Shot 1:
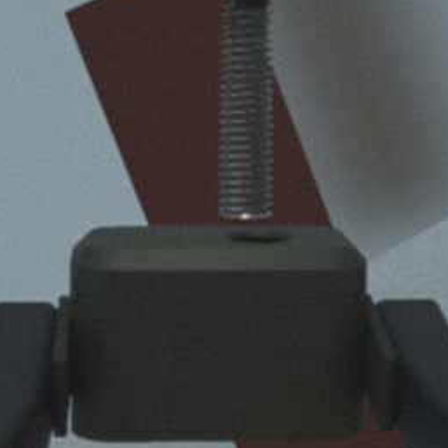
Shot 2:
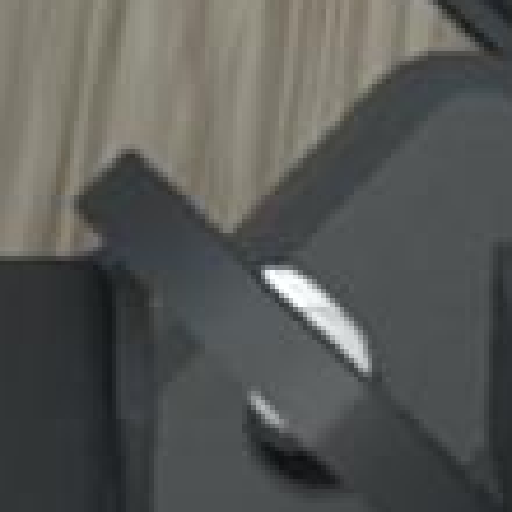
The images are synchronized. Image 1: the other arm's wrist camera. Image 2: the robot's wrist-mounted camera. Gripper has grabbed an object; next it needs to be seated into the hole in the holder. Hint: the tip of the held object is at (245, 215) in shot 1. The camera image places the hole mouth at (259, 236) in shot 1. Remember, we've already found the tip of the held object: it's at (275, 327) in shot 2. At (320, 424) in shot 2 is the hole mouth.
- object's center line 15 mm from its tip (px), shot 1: (247, 79)
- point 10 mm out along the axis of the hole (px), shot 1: (260, 149)
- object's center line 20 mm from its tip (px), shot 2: (298, 358)
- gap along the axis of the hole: 3.4 mm
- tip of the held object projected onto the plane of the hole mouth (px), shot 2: (272, 322)
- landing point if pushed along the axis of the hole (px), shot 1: (245, 245)

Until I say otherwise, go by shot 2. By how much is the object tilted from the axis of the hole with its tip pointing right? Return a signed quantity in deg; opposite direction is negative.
0

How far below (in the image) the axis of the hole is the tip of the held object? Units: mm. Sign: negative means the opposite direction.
-5.4

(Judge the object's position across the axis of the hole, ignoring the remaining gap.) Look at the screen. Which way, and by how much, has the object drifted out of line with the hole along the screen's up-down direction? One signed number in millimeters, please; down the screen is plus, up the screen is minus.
-5.4 mm

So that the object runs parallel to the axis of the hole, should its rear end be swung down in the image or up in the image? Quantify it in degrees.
0°

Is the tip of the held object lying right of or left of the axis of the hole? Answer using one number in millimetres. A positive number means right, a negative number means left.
-2.6

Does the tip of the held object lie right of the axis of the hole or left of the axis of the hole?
left

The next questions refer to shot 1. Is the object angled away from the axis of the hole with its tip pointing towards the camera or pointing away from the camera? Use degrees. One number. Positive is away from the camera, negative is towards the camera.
0
